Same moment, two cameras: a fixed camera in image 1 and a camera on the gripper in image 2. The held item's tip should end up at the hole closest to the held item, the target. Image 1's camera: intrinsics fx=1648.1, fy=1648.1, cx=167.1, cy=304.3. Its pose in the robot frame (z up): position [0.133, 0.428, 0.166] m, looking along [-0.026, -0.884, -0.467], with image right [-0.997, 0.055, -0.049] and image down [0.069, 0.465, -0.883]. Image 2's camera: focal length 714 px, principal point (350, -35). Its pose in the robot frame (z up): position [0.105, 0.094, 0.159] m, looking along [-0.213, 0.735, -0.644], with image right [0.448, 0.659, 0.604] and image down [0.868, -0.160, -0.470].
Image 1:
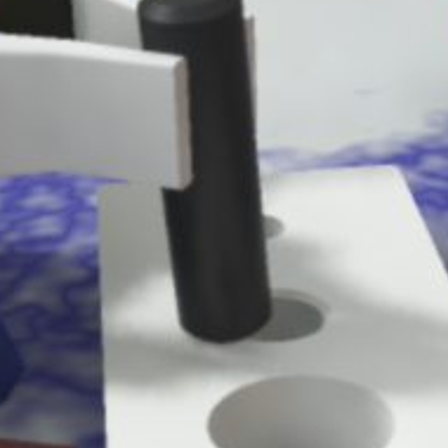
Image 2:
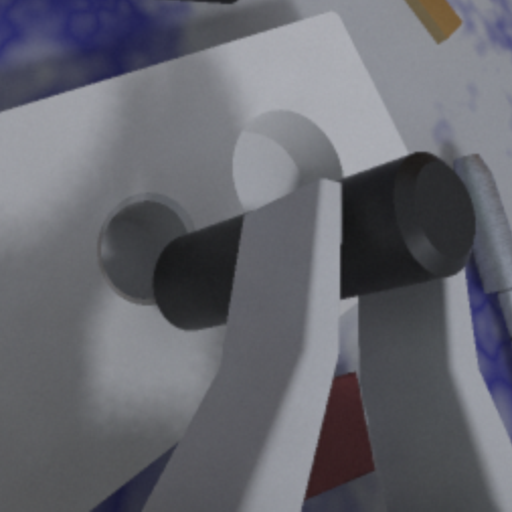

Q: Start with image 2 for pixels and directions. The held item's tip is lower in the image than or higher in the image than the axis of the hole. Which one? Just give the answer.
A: Lower

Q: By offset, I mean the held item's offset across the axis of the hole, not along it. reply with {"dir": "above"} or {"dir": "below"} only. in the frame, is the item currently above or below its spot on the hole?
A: {"dir": "below"}

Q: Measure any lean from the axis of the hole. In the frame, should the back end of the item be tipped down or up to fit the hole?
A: up

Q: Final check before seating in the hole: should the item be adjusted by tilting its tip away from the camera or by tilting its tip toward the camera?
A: It should be adjusted by tilting its tip 6° away from the camera.

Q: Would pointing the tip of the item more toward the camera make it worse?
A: Yes

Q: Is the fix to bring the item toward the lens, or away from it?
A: Toward the lens, 4.3 mm.

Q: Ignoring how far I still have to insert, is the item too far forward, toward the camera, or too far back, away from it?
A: It's too far back.
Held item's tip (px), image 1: (226, 322)
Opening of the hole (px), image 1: (274, 314)
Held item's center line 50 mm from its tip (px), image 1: (197, 74)
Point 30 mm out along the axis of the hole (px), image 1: (271, 164)
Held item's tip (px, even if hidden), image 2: (186, 282)
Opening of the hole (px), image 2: (150, 246)
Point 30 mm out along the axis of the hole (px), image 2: (226, 208)
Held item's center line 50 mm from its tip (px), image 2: (369, 230)
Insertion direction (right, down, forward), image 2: [-0.60, 0.47, 0.64]
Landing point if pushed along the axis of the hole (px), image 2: (184, 283)
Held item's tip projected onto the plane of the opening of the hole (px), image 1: (226, 327)

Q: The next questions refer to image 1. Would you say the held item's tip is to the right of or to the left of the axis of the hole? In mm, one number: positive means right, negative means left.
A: -8.9

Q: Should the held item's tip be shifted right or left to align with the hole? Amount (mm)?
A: Right, 8.9 mm
